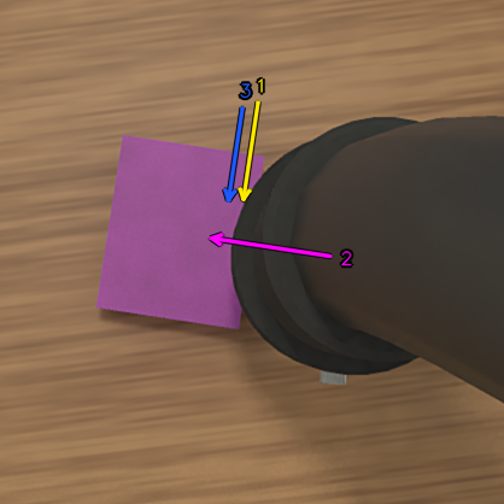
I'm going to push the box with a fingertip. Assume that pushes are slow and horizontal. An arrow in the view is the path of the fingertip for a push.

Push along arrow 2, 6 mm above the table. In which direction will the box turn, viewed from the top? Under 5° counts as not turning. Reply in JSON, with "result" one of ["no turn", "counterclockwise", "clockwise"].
{"result": "no turn"}
